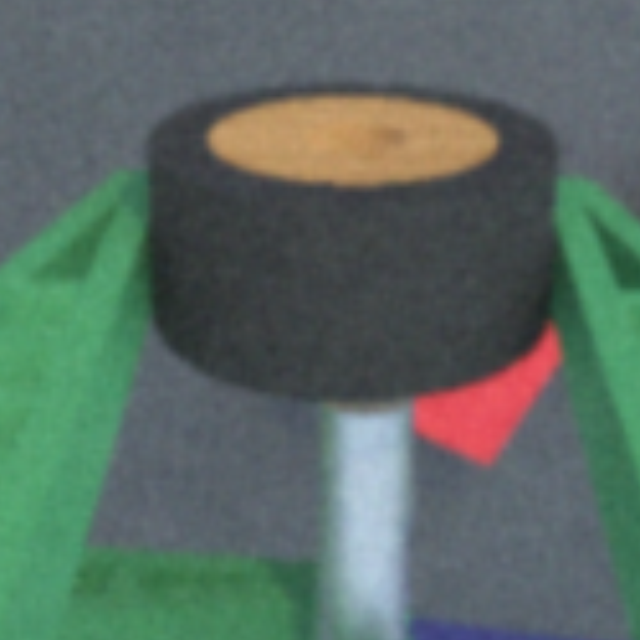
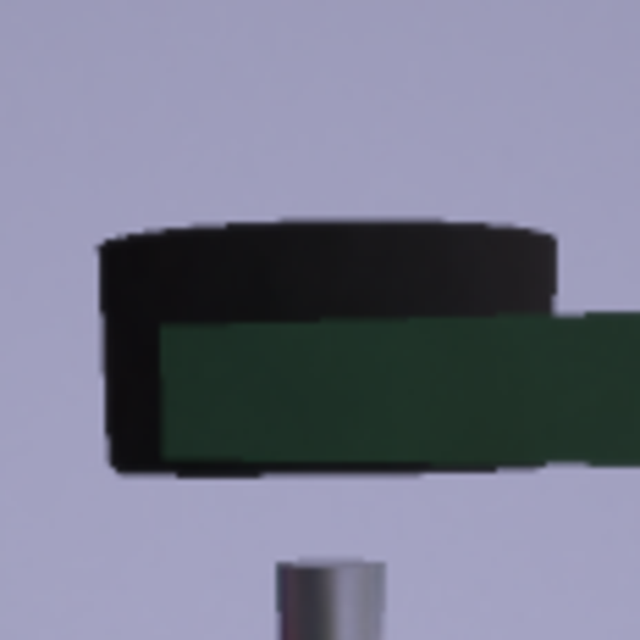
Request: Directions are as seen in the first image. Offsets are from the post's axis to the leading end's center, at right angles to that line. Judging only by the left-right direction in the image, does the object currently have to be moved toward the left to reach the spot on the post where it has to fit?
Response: No
